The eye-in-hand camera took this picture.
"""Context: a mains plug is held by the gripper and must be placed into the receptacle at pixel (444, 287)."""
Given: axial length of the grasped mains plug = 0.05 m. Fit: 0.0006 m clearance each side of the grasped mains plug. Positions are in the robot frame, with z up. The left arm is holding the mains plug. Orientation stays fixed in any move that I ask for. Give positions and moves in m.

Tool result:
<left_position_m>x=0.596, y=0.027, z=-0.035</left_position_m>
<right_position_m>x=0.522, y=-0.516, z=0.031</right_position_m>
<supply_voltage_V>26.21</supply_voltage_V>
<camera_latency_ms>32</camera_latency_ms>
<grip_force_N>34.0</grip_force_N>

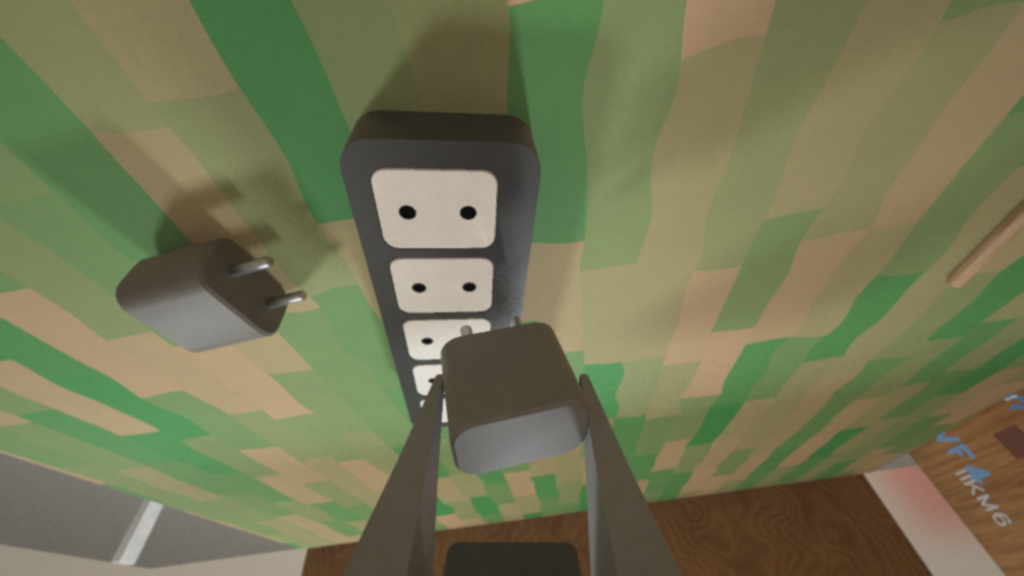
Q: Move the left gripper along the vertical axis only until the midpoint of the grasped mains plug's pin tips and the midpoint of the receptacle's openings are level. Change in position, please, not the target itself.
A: x=0.000, y=0.000, z=-0.012

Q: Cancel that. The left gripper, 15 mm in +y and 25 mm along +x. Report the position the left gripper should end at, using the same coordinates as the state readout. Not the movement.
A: x=0.621, y=0.042, z=-0.035
